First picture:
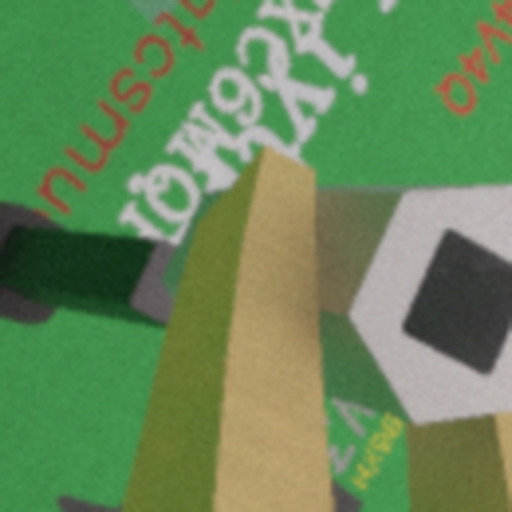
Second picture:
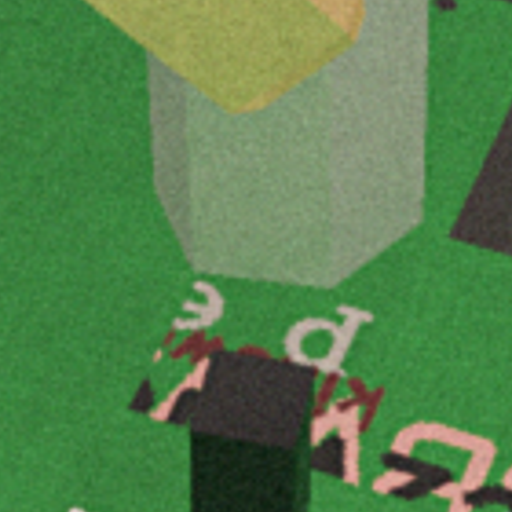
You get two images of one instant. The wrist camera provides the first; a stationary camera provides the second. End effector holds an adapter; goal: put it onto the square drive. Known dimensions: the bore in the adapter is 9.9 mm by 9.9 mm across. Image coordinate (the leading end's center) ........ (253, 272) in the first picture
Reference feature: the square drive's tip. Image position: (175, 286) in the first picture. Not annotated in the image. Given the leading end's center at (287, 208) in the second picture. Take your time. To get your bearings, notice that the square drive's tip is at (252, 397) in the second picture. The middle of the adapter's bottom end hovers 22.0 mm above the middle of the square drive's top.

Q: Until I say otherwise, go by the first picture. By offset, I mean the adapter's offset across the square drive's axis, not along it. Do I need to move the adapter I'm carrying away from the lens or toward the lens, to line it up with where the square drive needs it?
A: I need to move it away from the lens.
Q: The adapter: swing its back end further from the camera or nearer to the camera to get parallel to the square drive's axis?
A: Further
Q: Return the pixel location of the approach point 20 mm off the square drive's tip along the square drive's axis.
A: (256, 298)
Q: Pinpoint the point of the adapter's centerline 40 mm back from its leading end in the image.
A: (417, 295)
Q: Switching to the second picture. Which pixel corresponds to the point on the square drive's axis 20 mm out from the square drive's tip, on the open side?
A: (254, 246)
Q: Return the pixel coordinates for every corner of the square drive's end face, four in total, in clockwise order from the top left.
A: (212, 347), (316, 366), (294, 449), (187, 429)
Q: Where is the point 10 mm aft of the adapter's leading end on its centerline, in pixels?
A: (285, 109)
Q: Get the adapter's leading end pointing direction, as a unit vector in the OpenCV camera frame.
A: [0.07, 0.76, 0.65]
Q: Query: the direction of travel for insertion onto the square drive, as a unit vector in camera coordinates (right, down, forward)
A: [0.05, 0.64, 0.77]
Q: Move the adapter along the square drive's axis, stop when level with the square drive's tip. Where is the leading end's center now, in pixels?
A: (282, 376)
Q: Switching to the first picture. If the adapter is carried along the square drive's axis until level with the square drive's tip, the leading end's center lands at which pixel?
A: (163, 261)
